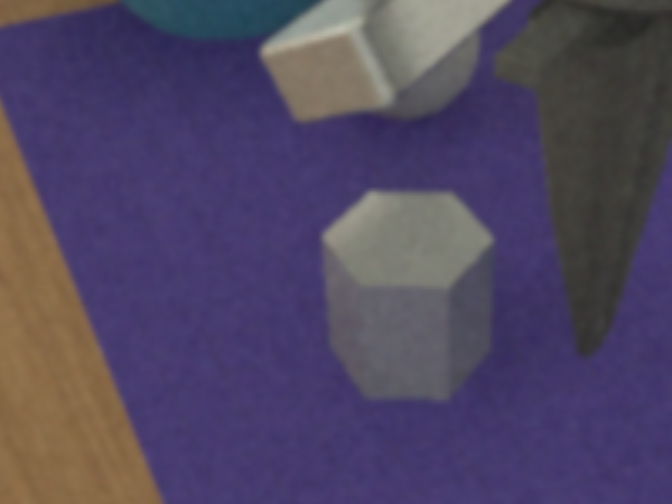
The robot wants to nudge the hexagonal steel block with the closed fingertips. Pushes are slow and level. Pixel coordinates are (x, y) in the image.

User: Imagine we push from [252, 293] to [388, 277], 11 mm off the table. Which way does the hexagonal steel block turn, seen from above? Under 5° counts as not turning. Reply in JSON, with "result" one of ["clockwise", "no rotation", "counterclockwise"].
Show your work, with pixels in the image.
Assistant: In the image, it goes mostly right.
The center of mass is at [409, 295]. Projected to the push's height, it's at [409, 321].
The push's line passes above the center of mass.
Pushing right, above the center of mass, turns it clockwise.
Answer: {"result": "clockwise"}
